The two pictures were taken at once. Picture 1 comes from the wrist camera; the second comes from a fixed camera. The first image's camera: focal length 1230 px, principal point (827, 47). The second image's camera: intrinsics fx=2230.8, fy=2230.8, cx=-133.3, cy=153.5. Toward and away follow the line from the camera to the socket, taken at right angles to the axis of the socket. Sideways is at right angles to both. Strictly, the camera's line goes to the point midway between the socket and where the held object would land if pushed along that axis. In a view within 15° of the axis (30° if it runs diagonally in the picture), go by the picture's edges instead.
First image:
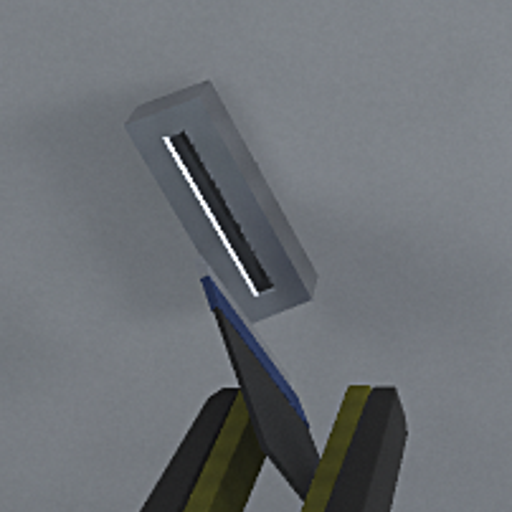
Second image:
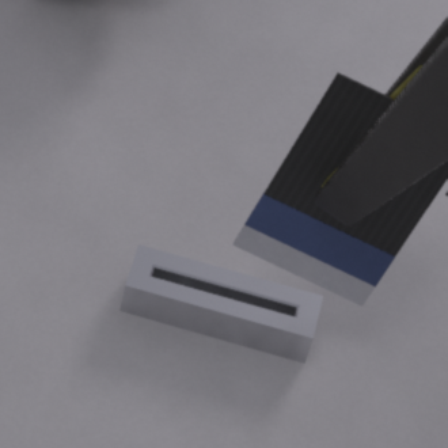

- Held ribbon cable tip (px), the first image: (243, 320)
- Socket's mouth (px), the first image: (221, 216)
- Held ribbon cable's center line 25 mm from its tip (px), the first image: (296, 461)
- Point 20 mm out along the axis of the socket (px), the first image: (185, 300)
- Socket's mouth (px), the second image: (224, 290)
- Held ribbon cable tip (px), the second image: (297, 274)
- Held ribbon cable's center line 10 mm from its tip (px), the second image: (329, 224)
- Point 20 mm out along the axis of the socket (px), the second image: (248, 203)
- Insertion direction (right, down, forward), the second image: [-0.05, 0.67, 0.74]
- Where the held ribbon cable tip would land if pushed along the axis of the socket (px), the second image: (286, 310)
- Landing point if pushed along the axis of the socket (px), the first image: (255, 283)
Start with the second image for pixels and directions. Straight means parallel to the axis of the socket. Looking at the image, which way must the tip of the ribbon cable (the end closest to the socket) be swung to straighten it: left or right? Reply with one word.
right
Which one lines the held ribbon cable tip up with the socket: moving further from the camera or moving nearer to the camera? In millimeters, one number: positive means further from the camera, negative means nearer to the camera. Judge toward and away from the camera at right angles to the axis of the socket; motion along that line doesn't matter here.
0.3
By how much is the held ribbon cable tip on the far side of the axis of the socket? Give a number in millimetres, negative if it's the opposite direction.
-0.3
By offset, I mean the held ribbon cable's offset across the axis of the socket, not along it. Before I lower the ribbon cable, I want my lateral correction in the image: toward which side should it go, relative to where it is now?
The left.
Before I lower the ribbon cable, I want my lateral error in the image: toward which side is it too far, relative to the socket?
The right.
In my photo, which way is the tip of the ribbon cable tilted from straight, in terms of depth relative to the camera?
Toward the camera
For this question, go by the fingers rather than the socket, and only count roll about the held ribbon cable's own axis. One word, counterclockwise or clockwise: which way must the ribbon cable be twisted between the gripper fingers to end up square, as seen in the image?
clockwise
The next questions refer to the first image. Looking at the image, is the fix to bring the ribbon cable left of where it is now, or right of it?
The fix is to bring it left.
